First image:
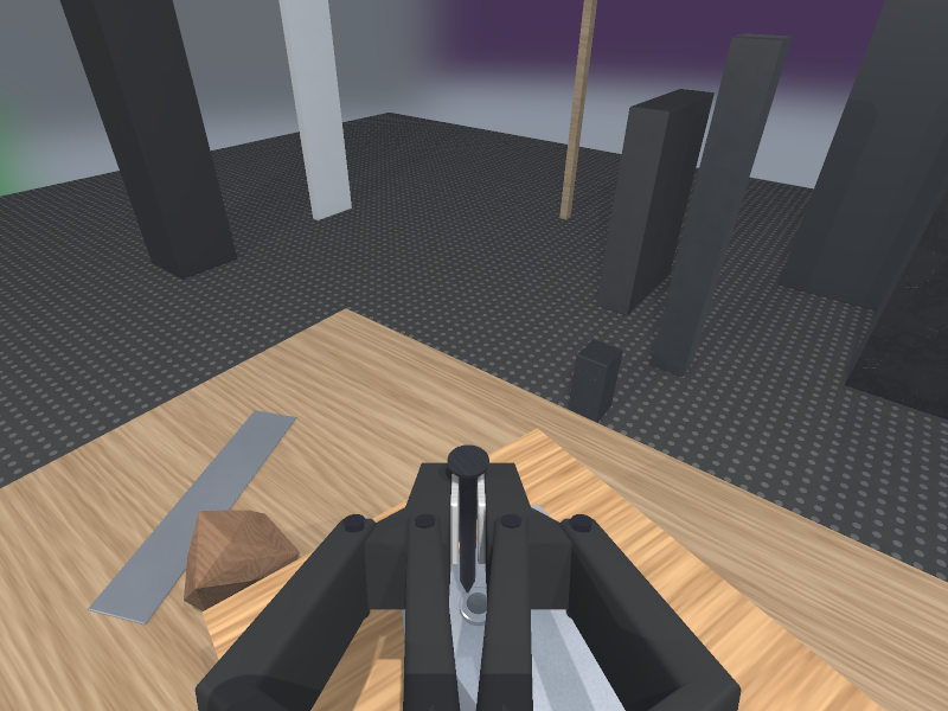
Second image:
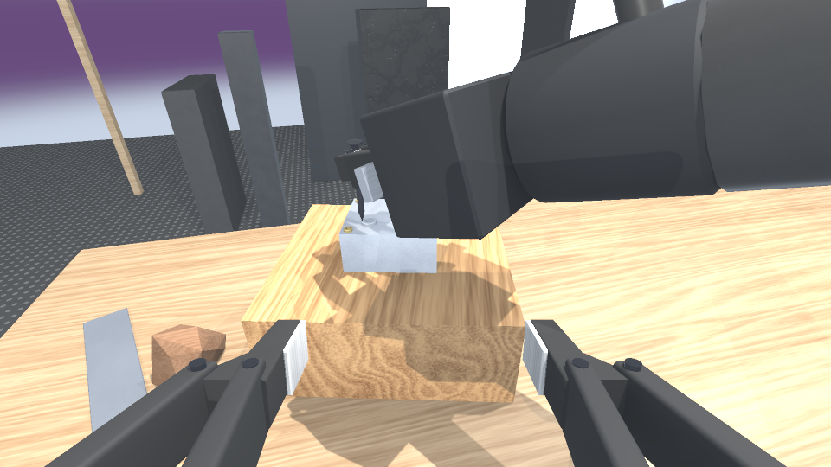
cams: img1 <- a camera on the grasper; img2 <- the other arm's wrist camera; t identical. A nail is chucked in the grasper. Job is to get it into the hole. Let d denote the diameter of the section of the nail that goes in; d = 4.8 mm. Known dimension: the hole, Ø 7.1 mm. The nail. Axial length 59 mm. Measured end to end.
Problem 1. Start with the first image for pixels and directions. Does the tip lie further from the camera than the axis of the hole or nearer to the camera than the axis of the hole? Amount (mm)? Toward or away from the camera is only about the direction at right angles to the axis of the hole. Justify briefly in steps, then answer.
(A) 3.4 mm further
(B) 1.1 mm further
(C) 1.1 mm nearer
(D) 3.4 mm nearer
The first image: tip at [467, 592], hole at [478, 603]
The second image: tip at [362, 220], hole at [368, 220]
Let g be the gap along the axis, d the offset away from the first image's camera, and s the offset to the right in the first image
s ≈ -3.3 mm
In the first image it looks 2.9 mm out along the axis: 0.5 g + 0.86 d + 0.02 s = 2.9
In the second image it looks 0.3 mm out along the axis: 0.89 g + 0.35 d + 0.3 s = 0.3
Solving: g = 0.1 mm, d = 3.4 mm
Answer: A
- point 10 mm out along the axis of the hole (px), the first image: [478, 584]
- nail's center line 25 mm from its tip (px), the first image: [467, 542]
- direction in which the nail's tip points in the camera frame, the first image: [0.00, 0.83, 0.56]
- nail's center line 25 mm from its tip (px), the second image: [359, 188]
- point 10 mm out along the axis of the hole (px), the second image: [367, 207]
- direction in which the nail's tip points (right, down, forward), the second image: [0.02, 0.86, 0.50]
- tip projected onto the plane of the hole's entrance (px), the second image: [362, 220]
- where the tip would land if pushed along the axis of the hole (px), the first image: [467, 592]
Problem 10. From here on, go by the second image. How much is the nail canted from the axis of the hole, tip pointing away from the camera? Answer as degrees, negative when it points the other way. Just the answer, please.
0
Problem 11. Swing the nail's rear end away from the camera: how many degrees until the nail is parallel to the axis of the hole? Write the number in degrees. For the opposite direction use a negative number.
0
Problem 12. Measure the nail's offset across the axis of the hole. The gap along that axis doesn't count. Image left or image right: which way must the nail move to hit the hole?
Image right
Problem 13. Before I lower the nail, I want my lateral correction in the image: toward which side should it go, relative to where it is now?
The right.
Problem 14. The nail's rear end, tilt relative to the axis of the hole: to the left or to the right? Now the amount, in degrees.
0°
